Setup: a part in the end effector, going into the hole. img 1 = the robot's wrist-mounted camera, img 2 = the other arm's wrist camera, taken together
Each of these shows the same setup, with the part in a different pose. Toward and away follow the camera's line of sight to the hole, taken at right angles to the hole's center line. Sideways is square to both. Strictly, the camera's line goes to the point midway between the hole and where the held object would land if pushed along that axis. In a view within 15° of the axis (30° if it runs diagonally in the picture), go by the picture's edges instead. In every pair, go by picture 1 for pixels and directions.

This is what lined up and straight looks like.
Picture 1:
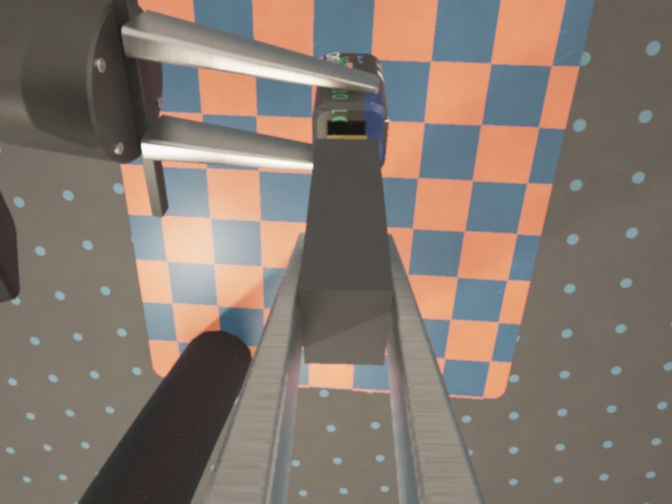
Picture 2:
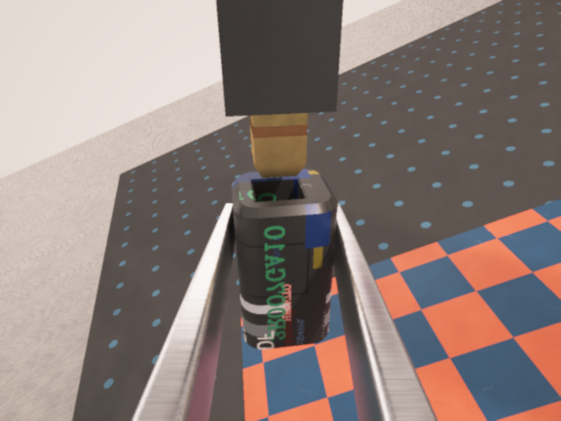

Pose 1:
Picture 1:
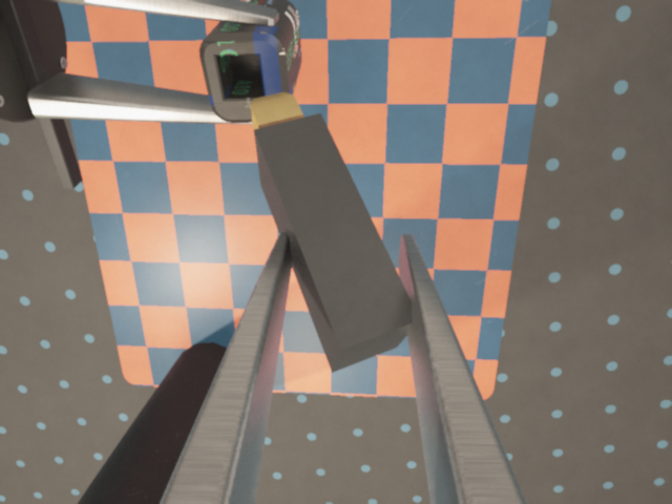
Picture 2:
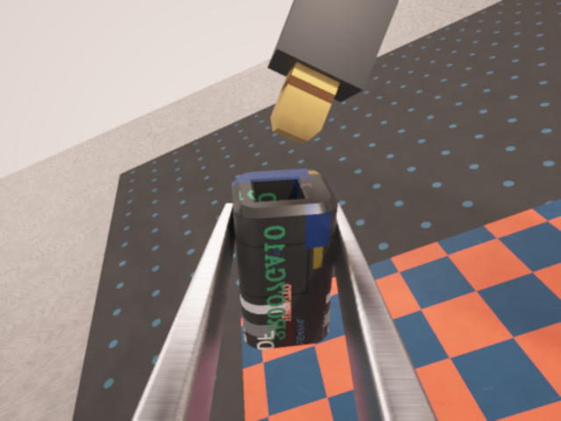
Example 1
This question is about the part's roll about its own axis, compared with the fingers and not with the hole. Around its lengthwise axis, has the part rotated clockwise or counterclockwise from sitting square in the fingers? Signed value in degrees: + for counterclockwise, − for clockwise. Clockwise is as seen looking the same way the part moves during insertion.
-5
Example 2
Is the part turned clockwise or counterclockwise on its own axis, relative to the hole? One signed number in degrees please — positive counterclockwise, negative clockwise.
-2
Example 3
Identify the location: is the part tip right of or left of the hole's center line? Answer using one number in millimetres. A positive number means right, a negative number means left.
12
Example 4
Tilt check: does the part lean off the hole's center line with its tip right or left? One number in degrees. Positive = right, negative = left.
-33
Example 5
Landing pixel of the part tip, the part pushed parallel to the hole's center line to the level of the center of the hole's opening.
(274, 92)

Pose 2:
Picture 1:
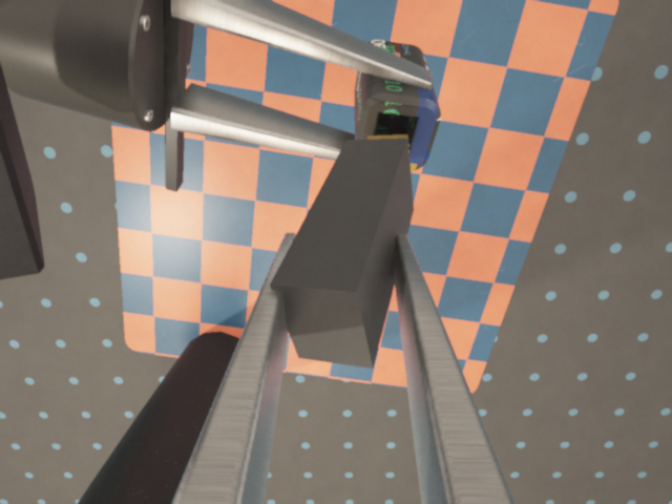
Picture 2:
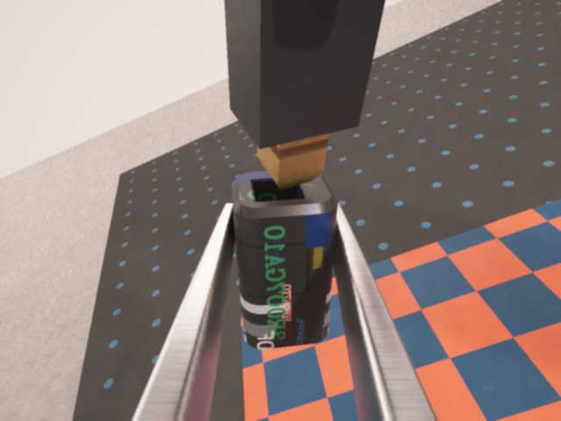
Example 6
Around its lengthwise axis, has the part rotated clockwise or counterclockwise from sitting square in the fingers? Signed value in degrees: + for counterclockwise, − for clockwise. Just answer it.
11
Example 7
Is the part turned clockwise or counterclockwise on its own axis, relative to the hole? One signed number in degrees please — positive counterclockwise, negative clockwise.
18
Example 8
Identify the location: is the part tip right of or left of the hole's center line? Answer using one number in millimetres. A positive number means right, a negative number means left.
-2
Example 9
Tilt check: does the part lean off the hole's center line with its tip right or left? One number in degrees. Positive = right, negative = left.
14
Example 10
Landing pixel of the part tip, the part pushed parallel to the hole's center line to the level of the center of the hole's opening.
(391, 141)

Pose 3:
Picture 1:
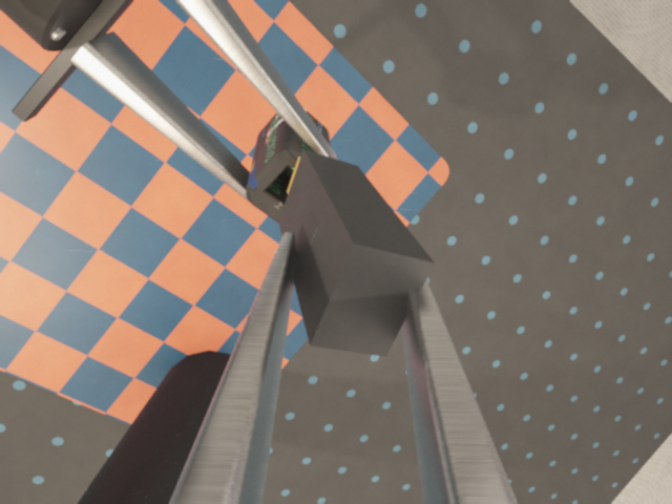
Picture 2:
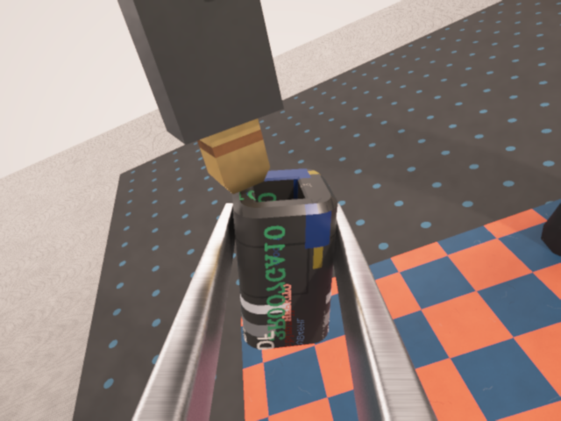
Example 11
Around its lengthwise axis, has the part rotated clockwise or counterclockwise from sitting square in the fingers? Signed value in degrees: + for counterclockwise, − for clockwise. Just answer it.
-21
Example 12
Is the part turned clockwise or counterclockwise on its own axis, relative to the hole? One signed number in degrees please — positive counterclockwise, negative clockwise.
21
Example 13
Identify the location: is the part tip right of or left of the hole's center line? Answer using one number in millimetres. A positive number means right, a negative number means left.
7
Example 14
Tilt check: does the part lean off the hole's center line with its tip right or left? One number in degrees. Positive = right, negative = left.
-9
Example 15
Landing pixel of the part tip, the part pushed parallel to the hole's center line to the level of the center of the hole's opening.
(308, 172)
